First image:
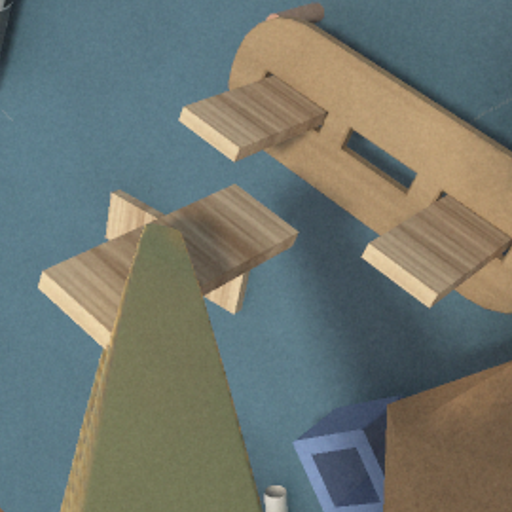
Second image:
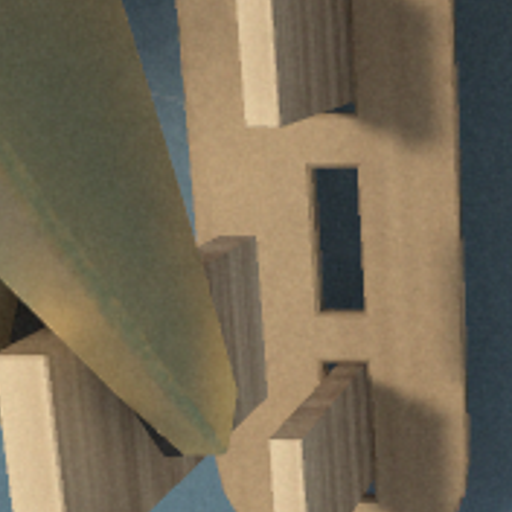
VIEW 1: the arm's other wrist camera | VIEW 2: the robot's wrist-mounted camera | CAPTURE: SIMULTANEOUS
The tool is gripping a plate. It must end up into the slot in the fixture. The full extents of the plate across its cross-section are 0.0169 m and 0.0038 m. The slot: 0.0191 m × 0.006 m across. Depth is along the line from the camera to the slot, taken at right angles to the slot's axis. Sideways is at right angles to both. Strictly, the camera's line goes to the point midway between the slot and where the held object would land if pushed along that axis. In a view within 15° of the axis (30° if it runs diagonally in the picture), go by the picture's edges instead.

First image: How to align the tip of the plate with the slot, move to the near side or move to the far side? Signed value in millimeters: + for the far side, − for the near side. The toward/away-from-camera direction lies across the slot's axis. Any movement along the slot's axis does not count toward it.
-0.2
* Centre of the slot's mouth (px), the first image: [376, 161]
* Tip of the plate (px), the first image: [263, 214]
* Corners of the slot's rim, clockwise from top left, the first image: [349, 128], [416, 174], [404, 194], [339, 149]
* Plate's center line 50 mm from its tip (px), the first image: [89, 302]
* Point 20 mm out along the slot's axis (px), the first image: [330, 185]
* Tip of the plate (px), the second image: [244, 317]
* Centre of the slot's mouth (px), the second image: [337, 241]
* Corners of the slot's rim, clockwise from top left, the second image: [309, 167], [356, 167], [364, 314], [319, 313]
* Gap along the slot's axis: 43.7 mm
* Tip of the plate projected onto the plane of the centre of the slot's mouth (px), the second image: [336, 247]
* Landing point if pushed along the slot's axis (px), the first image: [374, 158]

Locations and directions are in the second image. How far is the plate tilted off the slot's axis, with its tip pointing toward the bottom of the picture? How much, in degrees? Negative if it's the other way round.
0
